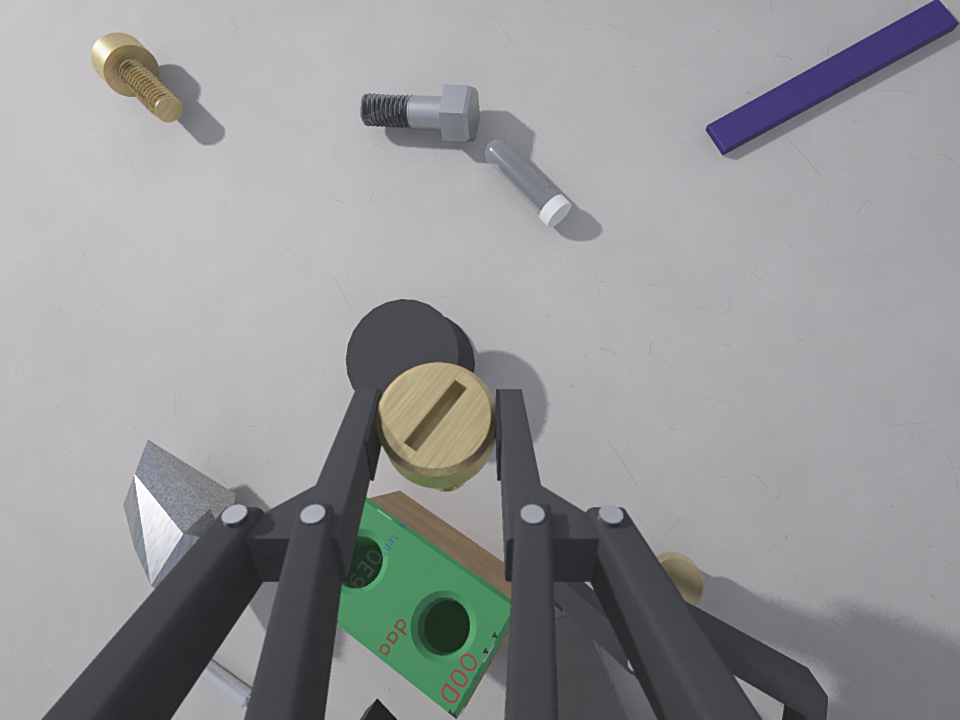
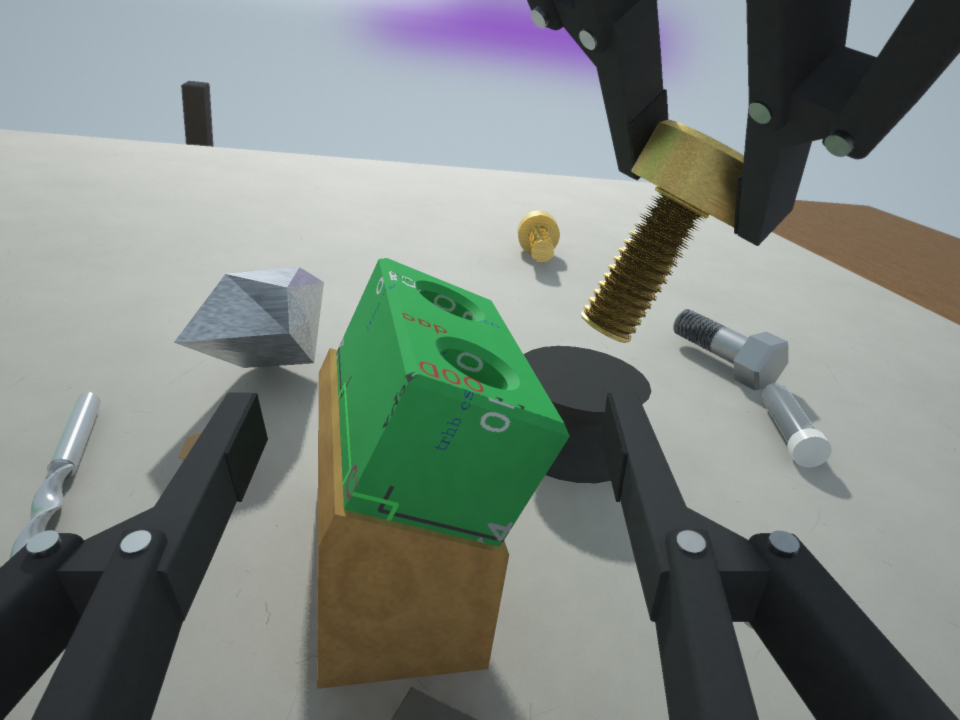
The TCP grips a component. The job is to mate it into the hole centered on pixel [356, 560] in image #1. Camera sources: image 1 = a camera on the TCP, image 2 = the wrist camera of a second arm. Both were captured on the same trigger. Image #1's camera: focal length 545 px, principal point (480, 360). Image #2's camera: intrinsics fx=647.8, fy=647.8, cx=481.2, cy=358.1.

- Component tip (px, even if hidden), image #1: (446, 469)
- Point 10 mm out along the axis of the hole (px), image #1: (350, 557)
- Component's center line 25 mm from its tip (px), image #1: (442, 447)
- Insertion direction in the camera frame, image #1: [0.00, 0.44, 0.90]
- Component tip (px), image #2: (604, 328)
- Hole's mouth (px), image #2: (450, 300)
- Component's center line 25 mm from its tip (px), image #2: (653, 247)
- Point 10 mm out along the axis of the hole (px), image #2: (466, 267)
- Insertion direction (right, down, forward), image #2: [-0.45, 0.83, 0.33]
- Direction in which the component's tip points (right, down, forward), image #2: [-0.45, 0.83, 0.34]
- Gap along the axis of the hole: 12 mm
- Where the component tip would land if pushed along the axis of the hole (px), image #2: (582, 363)
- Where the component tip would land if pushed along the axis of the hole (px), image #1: (448, 478)
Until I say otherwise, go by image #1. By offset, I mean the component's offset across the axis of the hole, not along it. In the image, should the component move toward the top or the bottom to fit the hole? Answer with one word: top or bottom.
bottom
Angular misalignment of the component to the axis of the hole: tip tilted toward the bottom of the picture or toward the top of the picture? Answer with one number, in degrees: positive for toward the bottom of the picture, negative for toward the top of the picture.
0
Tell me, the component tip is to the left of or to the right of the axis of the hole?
Right
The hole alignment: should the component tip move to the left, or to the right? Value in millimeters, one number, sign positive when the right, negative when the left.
-30
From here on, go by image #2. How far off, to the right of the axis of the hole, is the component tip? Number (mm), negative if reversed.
40
